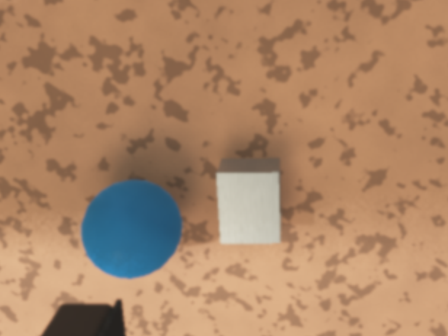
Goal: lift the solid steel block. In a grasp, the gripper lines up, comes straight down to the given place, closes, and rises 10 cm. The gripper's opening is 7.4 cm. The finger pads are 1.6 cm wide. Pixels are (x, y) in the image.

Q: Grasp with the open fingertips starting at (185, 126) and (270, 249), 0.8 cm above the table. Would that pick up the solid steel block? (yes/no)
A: yes
